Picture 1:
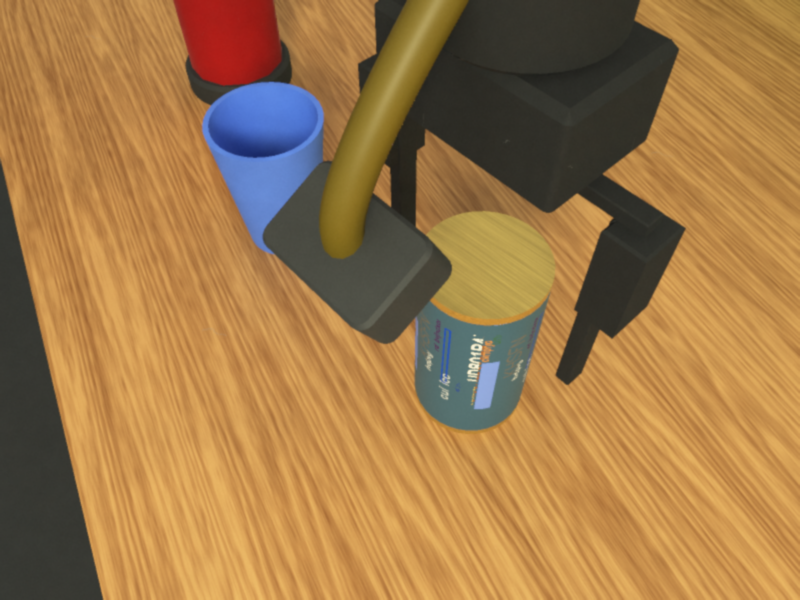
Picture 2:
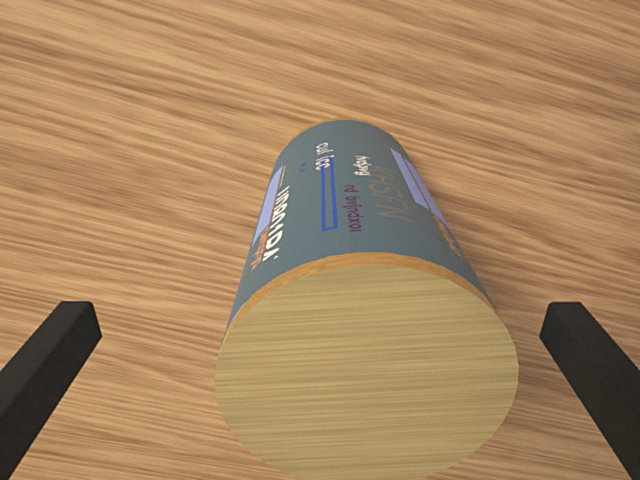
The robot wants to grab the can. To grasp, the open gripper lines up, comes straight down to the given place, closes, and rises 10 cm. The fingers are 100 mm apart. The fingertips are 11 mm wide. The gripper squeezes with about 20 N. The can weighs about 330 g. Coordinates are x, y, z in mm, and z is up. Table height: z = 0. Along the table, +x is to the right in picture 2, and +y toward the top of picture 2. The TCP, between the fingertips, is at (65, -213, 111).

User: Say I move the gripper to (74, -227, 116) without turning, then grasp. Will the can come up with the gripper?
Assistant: Yes

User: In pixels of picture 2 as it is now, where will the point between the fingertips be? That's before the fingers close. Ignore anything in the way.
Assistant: (358, 380)

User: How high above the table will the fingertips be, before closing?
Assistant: 116 mm

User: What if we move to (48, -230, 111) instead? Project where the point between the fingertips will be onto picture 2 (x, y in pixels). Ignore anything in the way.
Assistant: (249, 374)

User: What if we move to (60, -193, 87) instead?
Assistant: (301, 196)

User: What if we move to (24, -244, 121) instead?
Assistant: (147, 446)

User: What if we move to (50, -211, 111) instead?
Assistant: (254, 312)

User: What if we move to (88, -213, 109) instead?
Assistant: (417, 311)

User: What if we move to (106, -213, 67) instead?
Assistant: (450, 230)

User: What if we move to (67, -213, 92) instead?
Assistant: (326, 272)

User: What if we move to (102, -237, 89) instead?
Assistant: (443, 335)
